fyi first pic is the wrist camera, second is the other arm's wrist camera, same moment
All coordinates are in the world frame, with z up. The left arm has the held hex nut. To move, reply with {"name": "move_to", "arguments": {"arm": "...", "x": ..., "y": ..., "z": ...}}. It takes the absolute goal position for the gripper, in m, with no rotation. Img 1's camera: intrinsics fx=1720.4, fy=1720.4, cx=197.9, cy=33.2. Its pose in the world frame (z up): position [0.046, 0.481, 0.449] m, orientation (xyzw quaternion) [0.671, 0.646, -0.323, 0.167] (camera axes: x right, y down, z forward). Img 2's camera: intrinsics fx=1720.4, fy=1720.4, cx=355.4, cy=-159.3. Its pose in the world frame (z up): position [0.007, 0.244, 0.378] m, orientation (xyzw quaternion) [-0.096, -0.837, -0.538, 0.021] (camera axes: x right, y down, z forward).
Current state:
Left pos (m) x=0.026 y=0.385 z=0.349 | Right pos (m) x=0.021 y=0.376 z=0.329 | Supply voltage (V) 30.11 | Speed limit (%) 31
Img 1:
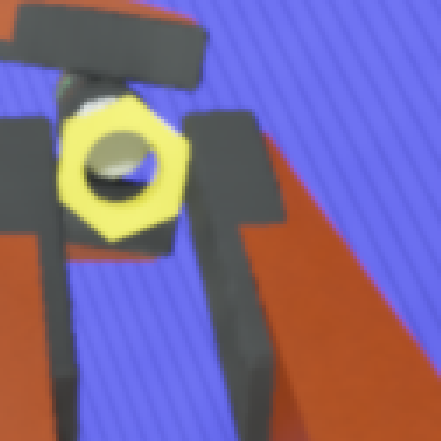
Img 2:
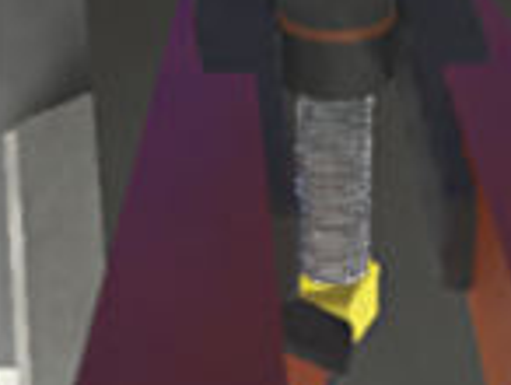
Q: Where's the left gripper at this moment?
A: x=0.026 y=0.385 z=0.349

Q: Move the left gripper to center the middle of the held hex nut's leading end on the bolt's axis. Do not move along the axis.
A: {"name": "move_to", "arguments": {"arm": "left", "x": 0.024, "y": 0.385, "z": 0.350}}
